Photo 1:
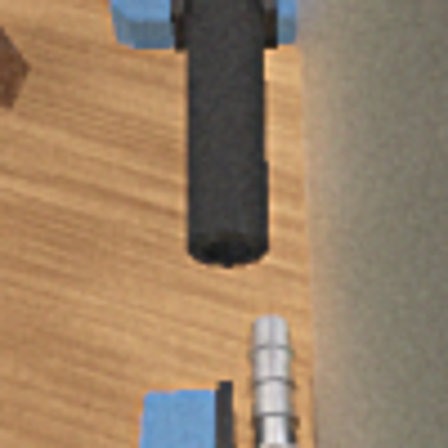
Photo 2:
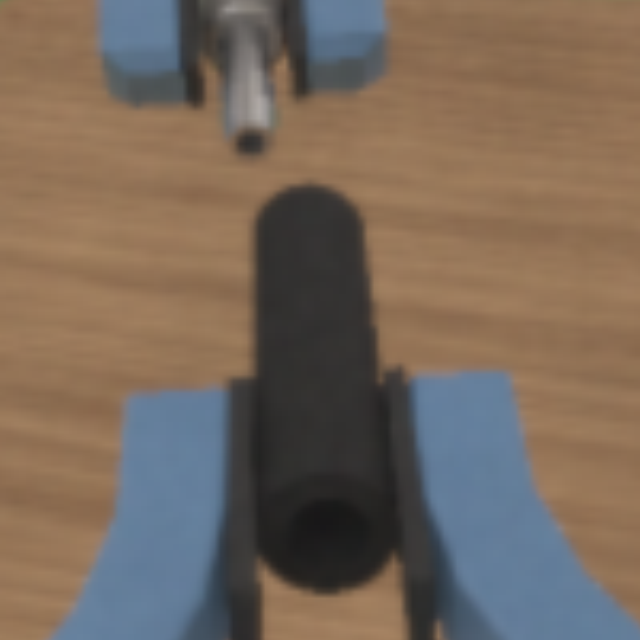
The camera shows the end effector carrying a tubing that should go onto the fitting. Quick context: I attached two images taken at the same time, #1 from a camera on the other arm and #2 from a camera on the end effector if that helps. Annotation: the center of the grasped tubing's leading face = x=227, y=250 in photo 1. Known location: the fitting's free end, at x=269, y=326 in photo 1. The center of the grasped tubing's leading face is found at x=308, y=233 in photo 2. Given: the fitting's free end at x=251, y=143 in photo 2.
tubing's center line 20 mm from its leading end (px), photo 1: x=225, y=109
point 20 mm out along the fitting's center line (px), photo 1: x=262, y=192
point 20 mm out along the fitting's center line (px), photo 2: x=260, y=271
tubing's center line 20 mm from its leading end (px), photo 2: x=314, y=338
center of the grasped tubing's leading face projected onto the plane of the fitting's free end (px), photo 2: x=300, y=154
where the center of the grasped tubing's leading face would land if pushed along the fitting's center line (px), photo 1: x=230, y=336
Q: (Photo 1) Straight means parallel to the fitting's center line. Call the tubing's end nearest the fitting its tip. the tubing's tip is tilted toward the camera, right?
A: no
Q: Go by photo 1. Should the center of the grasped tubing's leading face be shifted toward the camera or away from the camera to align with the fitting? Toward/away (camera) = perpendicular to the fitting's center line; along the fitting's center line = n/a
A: toward
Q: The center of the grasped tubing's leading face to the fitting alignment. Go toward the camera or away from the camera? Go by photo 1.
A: toward
